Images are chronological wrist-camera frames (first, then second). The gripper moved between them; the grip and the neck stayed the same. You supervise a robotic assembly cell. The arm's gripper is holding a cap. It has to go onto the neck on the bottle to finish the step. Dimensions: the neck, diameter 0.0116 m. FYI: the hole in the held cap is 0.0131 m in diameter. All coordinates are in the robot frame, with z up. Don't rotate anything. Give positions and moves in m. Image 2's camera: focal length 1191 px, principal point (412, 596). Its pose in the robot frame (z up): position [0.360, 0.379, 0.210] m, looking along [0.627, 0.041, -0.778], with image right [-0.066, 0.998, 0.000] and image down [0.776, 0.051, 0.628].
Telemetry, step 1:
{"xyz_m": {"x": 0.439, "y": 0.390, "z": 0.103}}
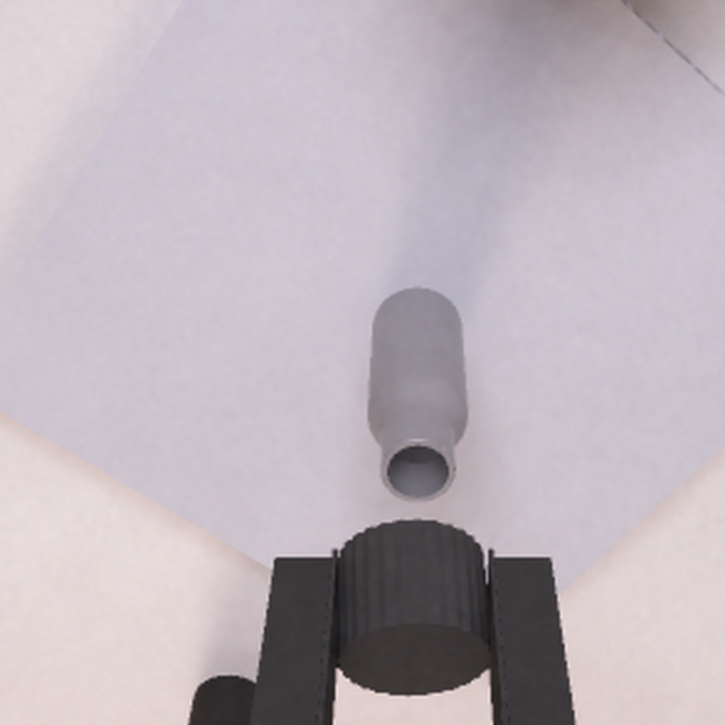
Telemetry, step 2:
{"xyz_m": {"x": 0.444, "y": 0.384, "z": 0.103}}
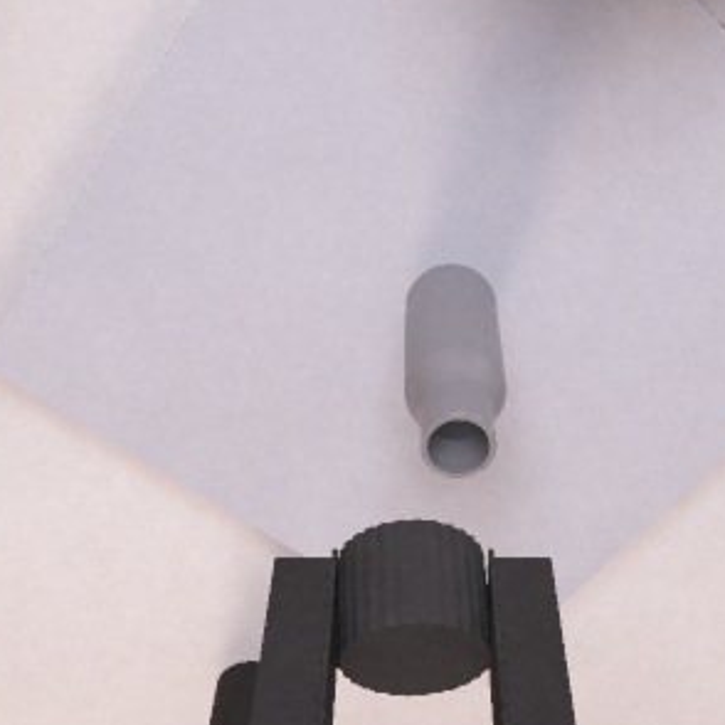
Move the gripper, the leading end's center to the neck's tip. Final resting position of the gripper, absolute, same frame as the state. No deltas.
{"x": 0.456, "y": 0.392, "z": 0.058}
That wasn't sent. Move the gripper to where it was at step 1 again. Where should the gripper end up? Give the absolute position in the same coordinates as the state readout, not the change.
{"x": 0.439, "y": 0.390, "z": 0.103}
